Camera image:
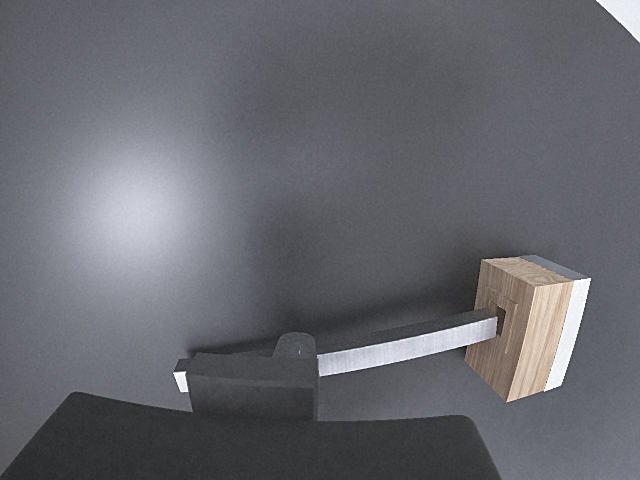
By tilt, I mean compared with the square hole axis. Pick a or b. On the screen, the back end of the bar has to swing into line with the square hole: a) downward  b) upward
b
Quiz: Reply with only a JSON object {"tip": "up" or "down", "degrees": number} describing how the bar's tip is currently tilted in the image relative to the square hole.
{"tip": "up", "degrees": 5.0}
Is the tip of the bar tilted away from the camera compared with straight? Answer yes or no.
no
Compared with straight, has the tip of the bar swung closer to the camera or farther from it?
closer
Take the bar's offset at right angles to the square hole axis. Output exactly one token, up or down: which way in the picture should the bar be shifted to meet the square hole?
up
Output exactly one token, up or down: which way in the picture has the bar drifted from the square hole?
down
